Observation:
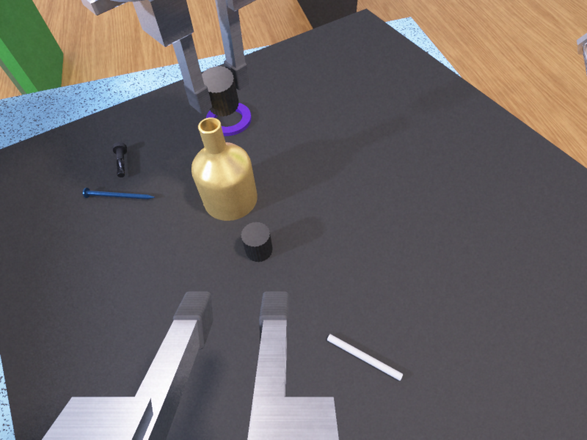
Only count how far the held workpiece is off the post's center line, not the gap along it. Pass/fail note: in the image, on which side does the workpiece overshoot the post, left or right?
Right
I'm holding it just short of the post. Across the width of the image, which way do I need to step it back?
To the left.
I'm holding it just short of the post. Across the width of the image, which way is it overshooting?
To the right.
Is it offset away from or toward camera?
Away
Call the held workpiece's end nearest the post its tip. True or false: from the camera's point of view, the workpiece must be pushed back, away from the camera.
False
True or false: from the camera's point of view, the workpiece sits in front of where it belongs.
False
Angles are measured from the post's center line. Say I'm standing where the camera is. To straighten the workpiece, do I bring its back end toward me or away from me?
Away
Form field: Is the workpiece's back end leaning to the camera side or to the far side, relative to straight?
The back end leans 12° to the camera side.
